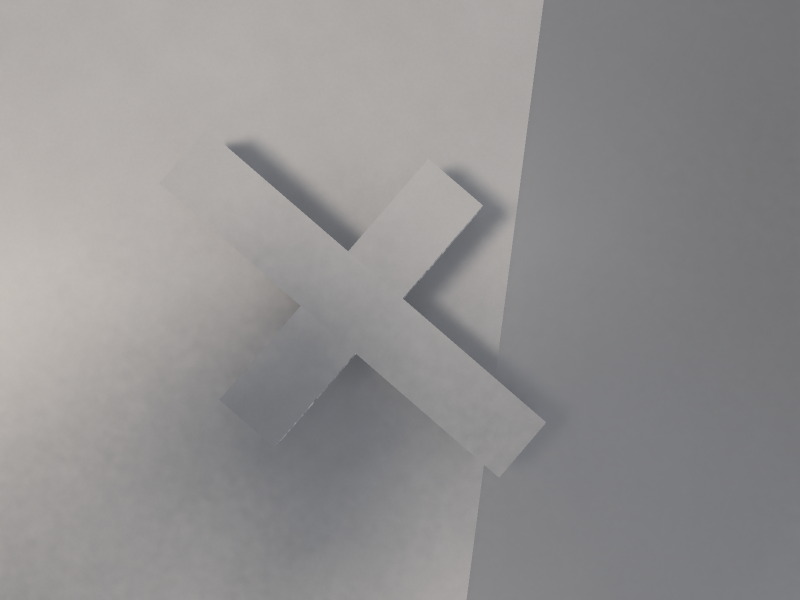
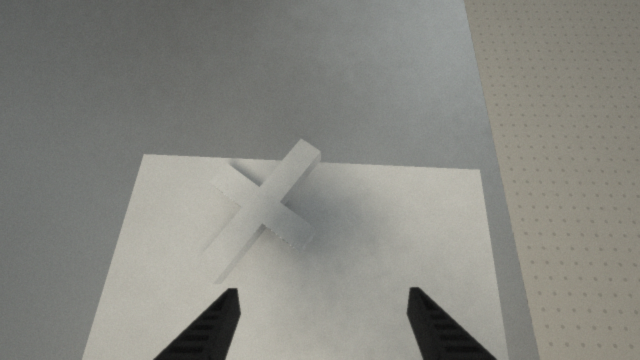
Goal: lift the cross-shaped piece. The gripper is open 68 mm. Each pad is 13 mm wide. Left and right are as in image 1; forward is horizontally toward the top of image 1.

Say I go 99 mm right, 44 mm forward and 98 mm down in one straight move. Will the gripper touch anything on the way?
No.
